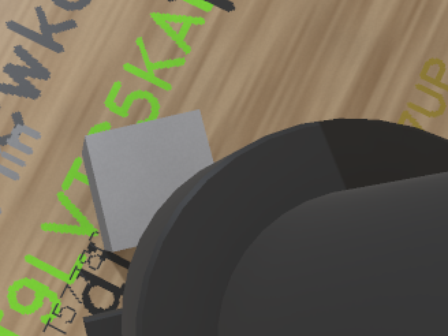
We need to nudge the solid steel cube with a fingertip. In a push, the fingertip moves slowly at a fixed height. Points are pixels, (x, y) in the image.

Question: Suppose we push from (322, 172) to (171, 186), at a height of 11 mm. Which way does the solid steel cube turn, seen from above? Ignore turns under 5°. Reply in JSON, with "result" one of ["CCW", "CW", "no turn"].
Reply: {"result": "no turn"}
